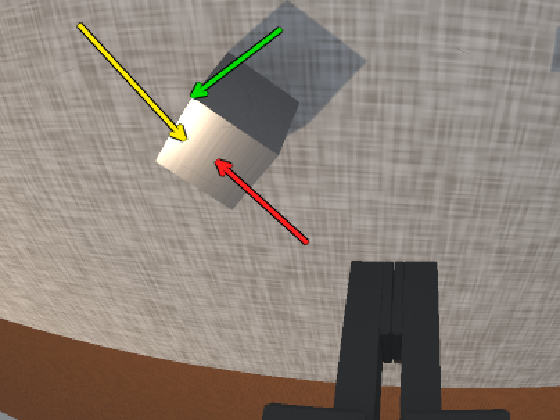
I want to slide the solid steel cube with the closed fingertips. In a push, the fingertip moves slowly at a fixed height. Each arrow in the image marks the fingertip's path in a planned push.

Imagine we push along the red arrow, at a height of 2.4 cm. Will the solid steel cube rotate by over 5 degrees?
Yes.
